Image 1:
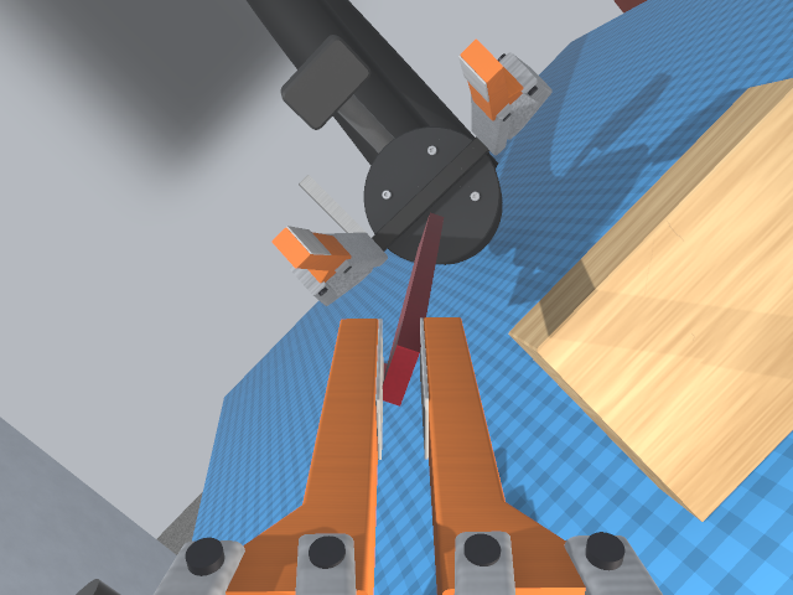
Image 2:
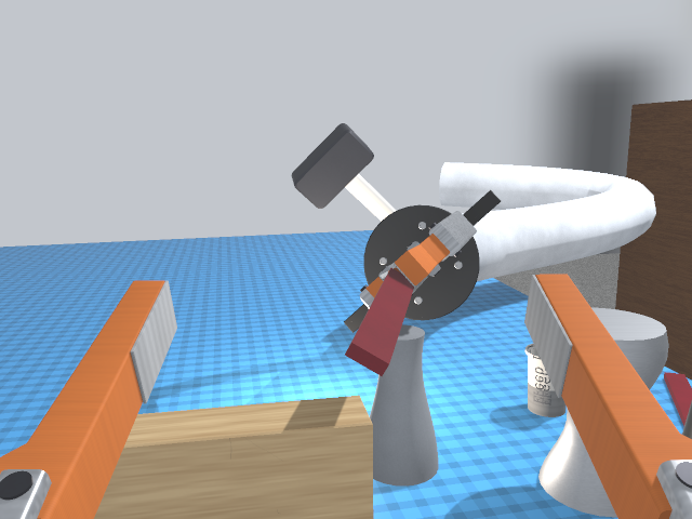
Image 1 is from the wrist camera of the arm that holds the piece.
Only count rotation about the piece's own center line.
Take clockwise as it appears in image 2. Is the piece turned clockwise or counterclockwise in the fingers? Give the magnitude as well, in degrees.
Counterclockwise, 18.2 degrees
